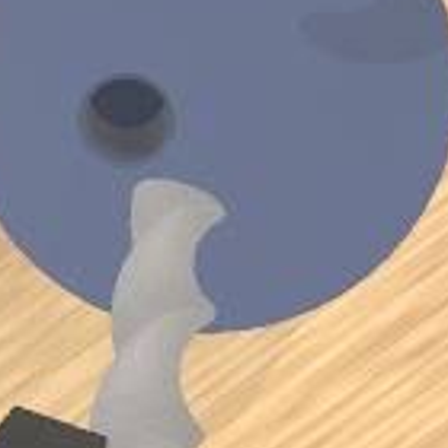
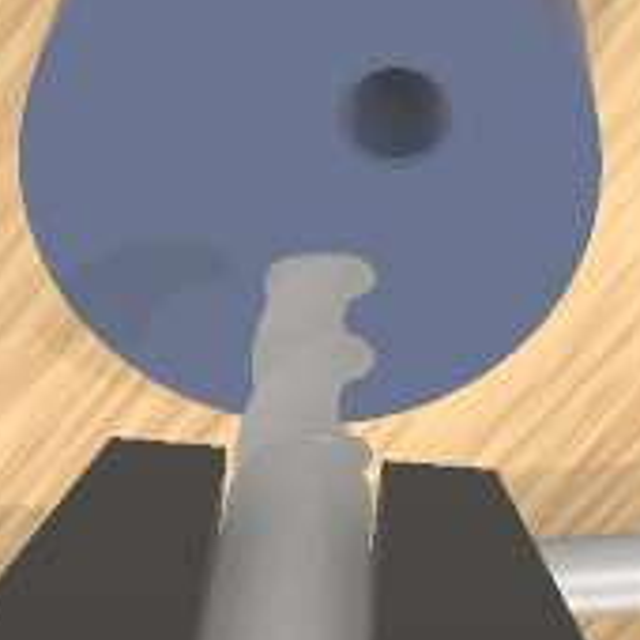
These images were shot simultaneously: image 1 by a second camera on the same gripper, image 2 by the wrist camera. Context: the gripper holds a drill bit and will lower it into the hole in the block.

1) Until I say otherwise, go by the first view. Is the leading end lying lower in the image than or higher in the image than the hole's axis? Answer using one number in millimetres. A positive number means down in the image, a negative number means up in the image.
2.5
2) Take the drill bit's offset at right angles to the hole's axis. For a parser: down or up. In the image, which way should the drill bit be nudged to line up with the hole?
up
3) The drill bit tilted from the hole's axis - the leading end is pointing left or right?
right
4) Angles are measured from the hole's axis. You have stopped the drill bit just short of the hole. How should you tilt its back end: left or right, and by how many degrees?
Right, 4.0°
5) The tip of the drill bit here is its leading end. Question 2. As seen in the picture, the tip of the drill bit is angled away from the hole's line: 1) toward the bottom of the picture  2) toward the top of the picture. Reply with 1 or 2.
2
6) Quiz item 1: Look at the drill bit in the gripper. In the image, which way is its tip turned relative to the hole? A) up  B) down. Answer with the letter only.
A
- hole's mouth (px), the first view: (126, 121)
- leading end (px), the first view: (179, 202)
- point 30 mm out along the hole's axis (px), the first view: (123, 167)
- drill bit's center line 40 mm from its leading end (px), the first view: (152, 392)
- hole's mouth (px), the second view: (396, 116)
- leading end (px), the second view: (321, 277)
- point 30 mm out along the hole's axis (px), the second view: (392, 258)
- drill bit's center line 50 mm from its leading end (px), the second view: (301, 480)
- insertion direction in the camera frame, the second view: [-0.04, -0.39, 0.92]
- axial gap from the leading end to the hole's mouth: 35.4 mm
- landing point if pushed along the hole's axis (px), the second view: (334, 107)
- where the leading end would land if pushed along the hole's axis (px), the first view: (174, 142)
